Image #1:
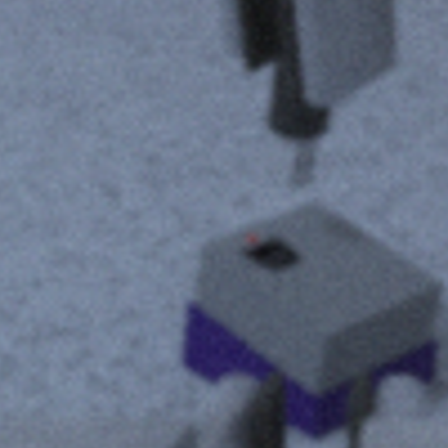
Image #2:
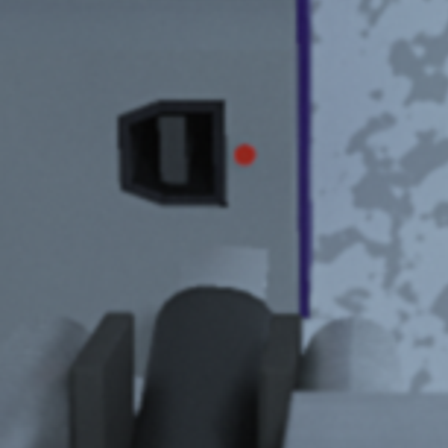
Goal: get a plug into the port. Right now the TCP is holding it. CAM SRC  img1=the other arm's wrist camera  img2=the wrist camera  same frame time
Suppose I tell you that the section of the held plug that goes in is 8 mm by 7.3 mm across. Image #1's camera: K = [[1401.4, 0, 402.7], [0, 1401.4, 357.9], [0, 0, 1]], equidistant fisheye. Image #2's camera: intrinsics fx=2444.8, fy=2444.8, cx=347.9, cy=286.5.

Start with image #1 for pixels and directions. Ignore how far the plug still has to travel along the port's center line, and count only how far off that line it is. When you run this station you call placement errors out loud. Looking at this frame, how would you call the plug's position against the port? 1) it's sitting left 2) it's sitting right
2
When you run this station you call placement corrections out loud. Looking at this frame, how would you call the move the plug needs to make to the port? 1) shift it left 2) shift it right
1
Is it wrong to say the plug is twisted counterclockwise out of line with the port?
Yes
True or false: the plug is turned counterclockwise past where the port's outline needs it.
False
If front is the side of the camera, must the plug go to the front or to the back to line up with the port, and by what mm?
To the front, 8.8 mm.
